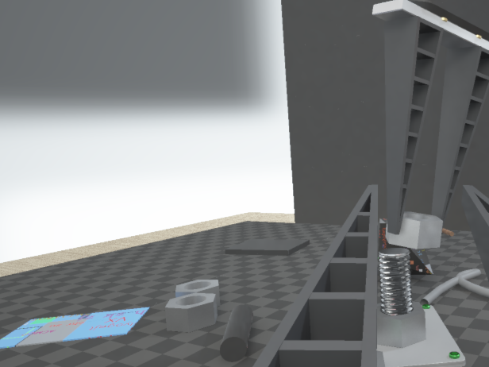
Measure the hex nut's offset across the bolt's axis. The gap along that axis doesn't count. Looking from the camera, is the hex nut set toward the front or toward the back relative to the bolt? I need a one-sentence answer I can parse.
It is set toward the back.
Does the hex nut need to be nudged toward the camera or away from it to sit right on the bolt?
Toward it
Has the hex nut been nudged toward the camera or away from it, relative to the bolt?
Away from it
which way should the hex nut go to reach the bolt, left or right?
left
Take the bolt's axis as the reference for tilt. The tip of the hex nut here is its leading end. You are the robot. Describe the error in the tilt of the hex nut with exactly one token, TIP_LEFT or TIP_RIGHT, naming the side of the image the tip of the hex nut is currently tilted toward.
TIP_LEFT
